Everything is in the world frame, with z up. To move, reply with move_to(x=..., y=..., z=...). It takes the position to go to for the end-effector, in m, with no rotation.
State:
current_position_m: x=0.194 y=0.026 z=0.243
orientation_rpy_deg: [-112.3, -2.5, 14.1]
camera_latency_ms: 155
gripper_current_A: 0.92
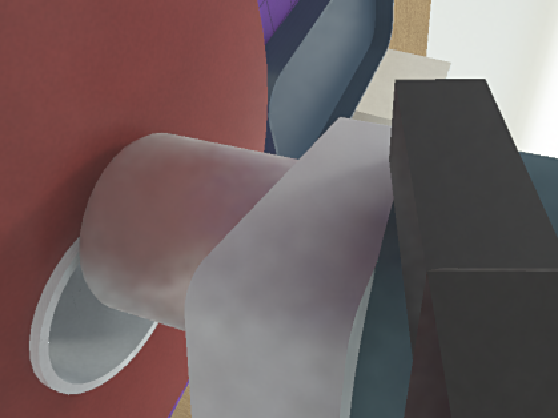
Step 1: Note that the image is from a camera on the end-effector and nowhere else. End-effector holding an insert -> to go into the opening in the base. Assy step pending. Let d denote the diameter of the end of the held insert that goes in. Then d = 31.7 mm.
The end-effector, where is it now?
x=0.194 y=0.026 z=0.243
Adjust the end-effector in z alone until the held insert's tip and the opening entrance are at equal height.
move_to(x=0.194, y=0.026, z=0.242)
